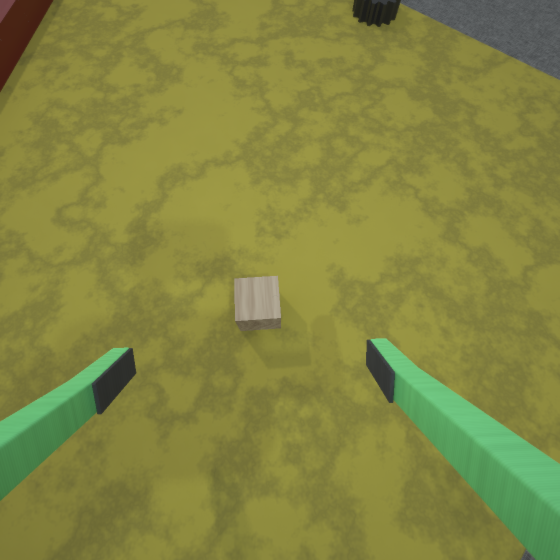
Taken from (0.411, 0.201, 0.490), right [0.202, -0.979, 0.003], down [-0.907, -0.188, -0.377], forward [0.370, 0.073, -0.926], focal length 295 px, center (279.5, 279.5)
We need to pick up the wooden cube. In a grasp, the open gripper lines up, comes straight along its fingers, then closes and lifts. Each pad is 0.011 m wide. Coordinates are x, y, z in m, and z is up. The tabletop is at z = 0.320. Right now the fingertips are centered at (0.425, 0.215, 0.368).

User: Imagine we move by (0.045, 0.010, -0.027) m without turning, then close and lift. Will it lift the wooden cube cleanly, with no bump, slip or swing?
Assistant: Yes.

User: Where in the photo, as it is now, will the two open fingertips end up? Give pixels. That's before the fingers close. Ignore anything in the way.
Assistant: (172, 278) and (342, 273)
